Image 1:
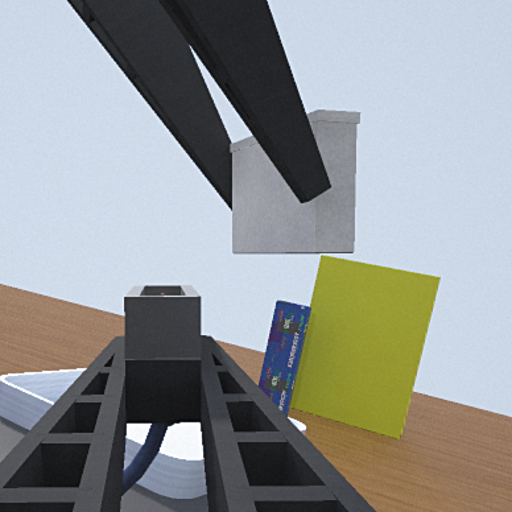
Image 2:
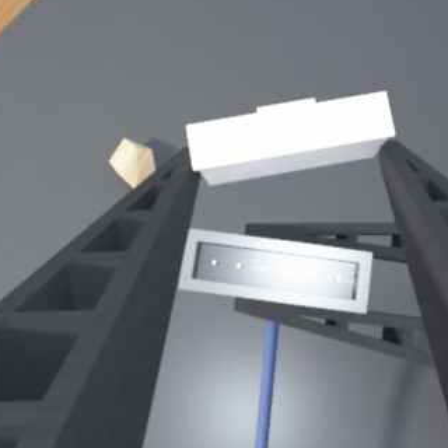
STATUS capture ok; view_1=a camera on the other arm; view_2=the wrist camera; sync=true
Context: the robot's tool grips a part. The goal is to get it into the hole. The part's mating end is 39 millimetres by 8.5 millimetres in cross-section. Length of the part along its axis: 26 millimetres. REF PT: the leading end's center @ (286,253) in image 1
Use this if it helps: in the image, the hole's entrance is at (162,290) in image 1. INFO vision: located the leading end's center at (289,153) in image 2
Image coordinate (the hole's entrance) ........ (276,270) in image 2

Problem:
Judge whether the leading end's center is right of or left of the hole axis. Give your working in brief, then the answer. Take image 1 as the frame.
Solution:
Leading end at (286,253), hole at (162,290)
Gap along the axis ≈ 7.7 mm
Pushed straight in, it lands at (285,289)
Its miss has a component of 123.1 px right
Scale that way ≈ 4.58 px/mm
Offset = 123.1 / 4.58 = 26.9 mm
So: right

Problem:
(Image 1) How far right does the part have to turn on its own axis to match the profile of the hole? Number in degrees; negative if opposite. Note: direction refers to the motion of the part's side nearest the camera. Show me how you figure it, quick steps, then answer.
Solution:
Across its leading end, its midline runs from (268,253) to (303,253)
Matched to the hole, that would run from (266,253) to (305,253)
So it's rolled about 18° right
So: -18

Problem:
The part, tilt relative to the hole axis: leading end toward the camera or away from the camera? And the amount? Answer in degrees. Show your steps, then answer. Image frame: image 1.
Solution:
If it were straight, the part would be seen about 90° from end-on
It's seen about 90° from end-on
Its back end leans 90 - 90 = 0°
So: 0 degrees

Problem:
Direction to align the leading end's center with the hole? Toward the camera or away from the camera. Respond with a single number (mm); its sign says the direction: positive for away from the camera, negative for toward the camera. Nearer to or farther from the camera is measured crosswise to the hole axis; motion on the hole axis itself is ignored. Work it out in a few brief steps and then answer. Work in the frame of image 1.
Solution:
Leading end at (286,253), hole at (162,290)
Gap along the axis ≈ 7.7 mm
Pushed straight in, it lands at (285,289)
Its miss has a component of 0.7 px away from the camera
Scale that way ≈ 0.25 px/mm
Offset = 0.7 / 0.25 = 2.8 mm
So: -2.8

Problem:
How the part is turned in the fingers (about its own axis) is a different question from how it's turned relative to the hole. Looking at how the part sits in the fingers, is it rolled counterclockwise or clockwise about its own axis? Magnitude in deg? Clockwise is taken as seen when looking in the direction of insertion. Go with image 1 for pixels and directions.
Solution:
counterclockwise, 8 degrees
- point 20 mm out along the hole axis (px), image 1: (161,197)
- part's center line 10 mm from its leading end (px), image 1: (286,207)
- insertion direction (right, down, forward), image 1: [0.01, 1.00, 0.10]
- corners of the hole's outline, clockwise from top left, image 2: (197,241), (360,262), (356,300), (191,278)
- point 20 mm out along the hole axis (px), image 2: (275,269)
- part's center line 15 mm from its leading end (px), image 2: (290,141)
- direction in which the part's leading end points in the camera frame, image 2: [-0.02, 0.22, 0.98]
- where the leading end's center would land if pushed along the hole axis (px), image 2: (288,159)
